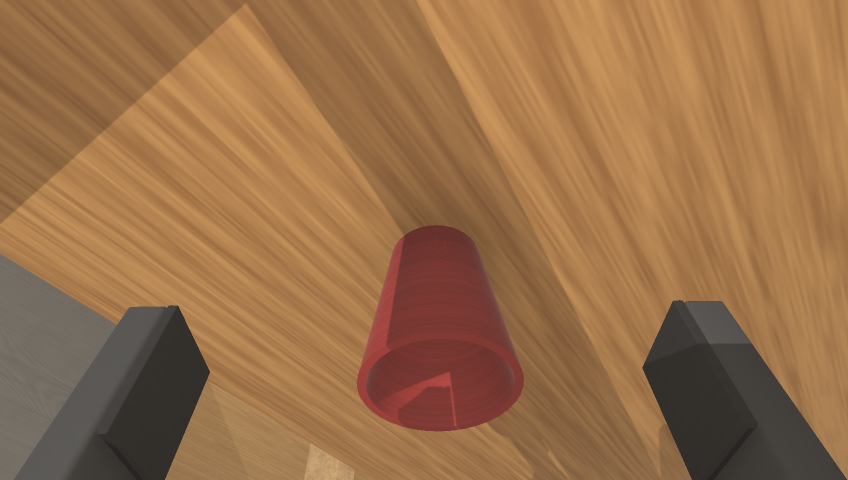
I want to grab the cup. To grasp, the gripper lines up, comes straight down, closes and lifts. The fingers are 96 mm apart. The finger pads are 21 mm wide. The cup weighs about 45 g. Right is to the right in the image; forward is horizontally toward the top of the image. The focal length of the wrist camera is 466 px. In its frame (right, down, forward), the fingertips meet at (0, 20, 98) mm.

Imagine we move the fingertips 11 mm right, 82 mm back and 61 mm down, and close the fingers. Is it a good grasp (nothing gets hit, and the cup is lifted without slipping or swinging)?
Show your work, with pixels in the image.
Open fingertips: (336, 352) and (564, 349)
Their height above the table: 58 mm
Way in: clear.
The fingers overlap it by 18 mm from their tips.
Width at the pads: 64 mm
Once gripped, the pads press on it head-on.
Weight: about 45 g
Center of mass: (437, 312), 1 mm horizontally from the middle of where it's gripped
The pads can hold that.
Answer: Yes.

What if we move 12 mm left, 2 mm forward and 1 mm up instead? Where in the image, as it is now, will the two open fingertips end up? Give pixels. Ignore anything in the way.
(134, 339) and (604, 334)

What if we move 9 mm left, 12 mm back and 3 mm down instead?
(178, 365) and (596, 361)

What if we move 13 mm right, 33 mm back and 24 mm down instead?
(304, 348) and (631, 344)

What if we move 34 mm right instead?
(357, 339) and (816, 334)

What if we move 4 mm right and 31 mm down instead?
(254, 246) and (622, 242)

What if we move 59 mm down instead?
(268, 189) and (579, 185)

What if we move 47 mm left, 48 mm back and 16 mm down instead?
(108, 401) and (428, 398)
